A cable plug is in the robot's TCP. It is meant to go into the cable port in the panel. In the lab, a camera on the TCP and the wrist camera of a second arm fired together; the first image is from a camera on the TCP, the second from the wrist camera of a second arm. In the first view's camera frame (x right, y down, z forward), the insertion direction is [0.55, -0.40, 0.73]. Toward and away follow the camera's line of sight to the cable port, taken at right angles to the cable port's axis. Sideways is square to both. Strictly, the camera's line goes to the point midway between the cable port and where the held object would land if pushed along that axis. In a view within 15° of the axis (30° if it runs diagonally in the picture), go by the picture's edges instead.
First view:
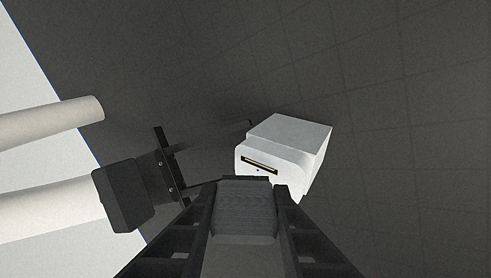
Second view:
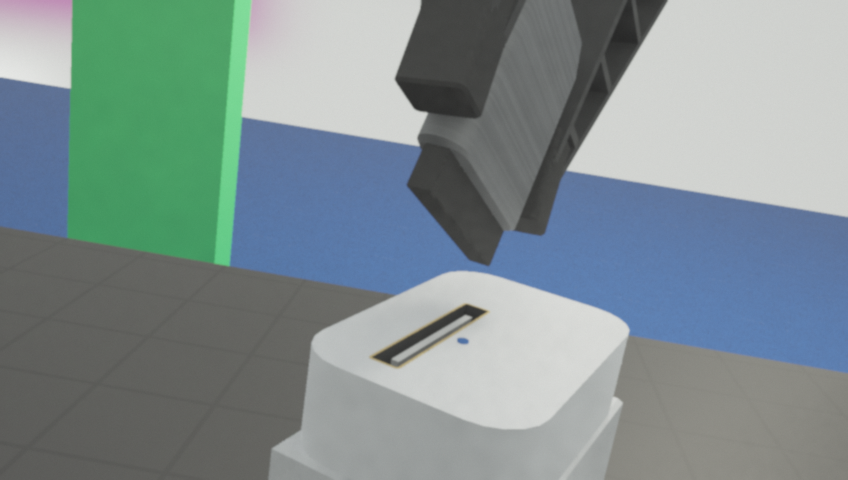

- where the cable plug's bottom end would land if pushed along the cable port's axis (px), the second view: (434, 332)
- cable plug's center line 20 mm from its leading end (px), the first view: (244, 199)
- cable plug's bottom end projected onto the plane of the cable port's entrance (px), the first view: (258, 164)
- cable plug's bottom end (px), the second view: (451, 230)
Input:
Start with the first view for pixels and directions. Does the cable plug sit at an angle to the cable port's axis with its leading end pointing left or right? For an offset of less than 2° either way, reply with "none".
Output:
left
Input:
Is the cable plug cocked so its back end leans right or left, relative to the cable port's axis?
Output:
right
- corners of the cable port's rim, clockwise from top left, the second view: (370, 357), (466, 303), (488, 311), (397, 368)
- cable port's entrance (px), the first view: (258, 164)
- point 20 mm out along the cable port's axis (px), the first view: (244, 179)
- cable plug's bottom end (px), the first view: (245, 177)
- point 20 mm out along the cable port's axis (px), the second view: (454, 219)
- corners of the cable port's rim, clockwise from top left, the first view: (241, 155), (277, 170), (277, 175), (240, 160)
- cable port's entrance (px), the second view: (435, 332)
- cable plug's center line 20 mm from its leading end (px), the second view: (497, 124)
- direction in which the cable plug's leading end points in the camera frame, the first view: [0.02, -0.49, 0.87]
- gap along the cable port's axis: 18 mm
